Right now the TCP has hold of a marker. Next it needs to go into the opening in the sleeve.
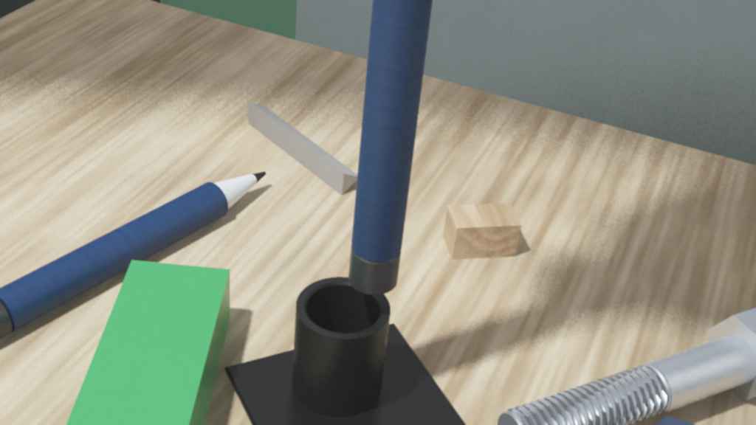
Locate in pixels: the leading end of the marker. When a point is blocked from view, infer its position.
(372, 281)

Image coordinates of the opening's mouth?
(343, 306)

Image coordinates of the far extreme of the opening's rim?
(346, 283)

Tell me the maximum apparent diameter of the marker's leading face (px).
42 px

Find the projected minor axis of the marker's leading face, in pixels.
26 px

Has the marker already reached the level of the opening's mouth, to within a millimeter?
No

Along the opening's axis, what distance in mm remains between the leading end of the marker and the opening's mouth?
7.6 mm

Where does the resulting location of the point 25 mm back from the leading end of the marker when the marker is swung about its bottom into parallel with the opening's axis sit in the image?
(380, 210)

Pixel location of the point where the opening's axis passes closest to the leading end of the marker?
(345, 286)

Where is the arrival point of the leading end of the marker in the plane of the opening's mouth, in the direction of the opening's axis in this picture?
(370, 301)

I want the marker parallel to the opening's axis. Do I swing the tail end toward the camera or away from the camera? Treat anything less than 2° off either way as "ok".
ok

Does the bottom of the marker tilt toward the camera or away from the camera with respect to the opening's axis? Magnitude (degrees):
0°

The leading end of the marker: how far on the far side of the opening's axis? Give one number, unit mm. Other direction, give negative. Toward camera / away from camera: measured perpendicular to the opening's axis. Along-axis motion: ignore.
3.3

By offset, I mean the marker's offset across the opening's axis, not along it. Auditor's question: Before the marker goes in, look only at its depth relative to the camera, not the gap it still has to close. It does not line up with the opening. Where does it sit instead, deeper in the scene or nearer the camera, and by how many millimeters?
Deeper in the scene, 3.3 mm
